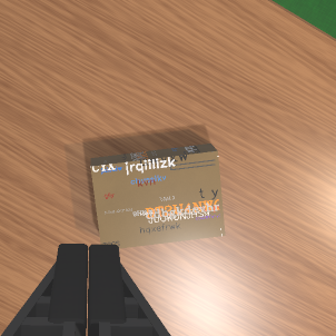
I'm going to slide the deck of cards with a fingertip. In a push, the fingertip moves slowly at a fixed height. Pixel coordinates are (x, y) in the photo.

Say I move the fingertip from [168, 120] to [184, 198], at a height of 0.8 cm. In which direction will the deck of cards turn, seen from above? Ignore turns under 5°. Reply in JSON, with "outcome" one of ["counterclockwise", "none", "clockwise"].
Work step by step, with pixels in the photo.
In the photo, it goes mostly down.
The center of mass is at [157, 196].
The push's line passes right of the center of mass.
Pushing down, right of the center of mass, turns it clockwise.
Answer: {"outcome": "clockwise"}
